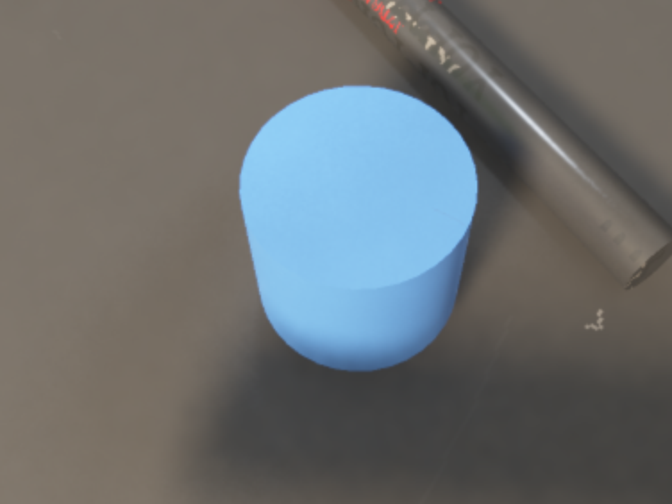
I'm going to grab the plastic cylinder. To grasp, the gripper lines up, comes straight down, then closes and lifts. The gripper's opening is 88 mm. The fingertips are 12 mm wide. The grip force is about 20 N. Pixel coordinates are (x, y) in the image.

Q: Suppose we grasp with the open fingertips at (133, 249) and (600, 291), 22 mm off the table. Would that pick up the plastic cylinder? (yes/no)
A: yes
